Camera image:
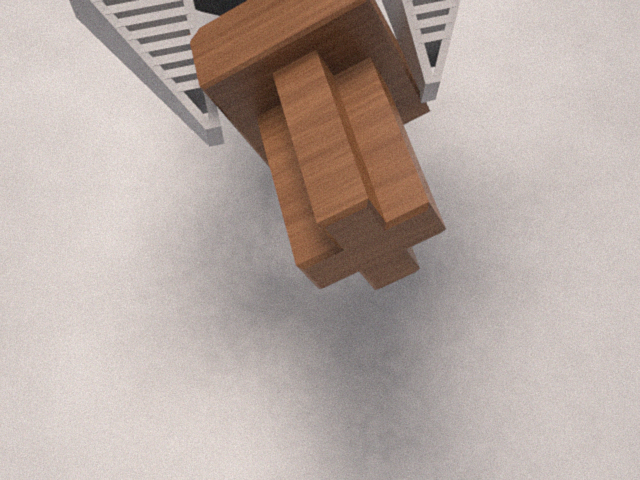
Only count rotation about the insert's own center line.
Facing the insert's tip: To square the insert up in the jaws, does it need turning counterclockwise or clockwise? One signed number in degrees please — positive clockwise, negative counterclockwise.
23
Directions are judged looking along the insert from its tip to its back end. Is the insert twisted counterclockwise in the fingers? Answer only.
yes
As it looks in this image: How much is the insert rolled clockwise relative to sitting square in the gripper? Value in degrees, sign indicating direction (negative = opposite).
-23
